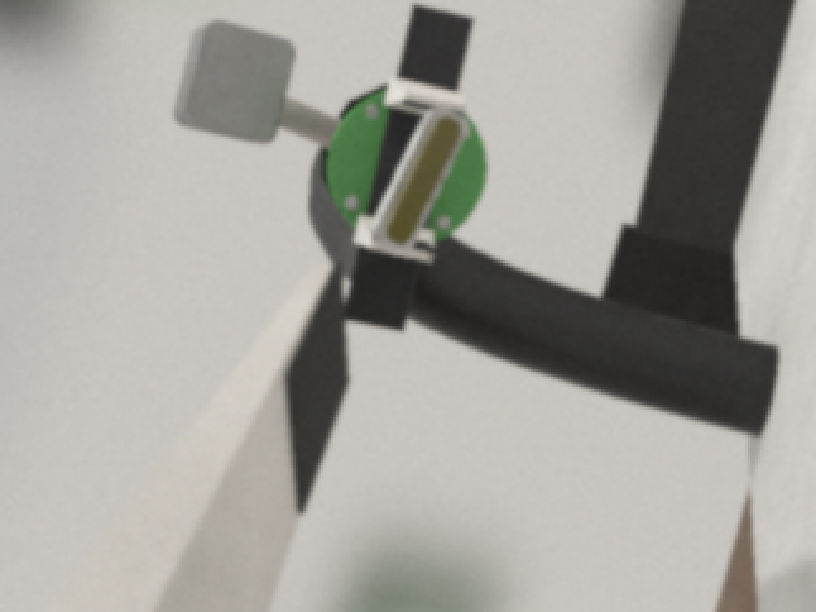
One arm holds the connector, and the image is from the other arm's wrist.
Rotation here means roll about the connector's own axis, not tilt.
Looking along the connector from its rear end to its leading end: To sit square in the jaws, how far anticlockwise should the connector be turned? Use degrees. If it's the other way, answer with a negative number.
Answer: -13

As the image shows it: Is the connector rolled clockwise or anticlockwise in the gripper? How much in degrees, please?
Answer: Clockwise, 13 deg
